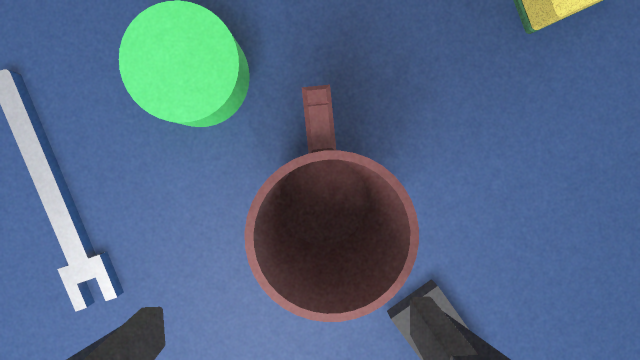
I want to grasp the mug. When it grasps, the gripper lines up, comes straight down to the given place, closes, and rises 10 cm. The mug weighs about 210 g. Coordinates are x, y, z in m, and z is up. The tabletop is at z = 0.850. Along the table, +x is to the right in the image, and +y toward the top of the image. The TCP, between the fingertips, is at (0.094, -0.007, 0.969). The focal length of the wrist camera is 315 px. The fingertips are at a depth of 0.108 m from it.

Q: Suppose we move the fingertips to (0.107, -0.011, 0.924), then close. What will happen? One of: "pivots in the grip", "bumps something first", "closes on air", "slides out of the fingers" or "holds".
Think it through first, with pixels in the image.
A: Open fingertips: (236, 282) and (408, 276)
Their height above the table: 0.074 m
Way in: clear.
The fingers overlap it by 0.028 m from their tips.
They meet a corner or a slope.
That's too steep for friction to hold.
Answer: slides out of the fingers

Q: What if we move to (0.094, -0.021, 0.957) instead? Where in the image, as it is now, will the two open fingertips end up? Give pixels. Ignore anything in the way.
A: (181, 344) and (399, 335)

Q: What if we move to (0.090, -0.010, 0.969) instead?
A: (154, 336) and (398, 326)

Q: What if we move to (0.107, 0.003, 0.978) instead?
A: (193, 310) and (460, 300)

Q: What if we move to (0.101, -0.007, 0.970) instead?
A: (185, 327) and (431, 318)
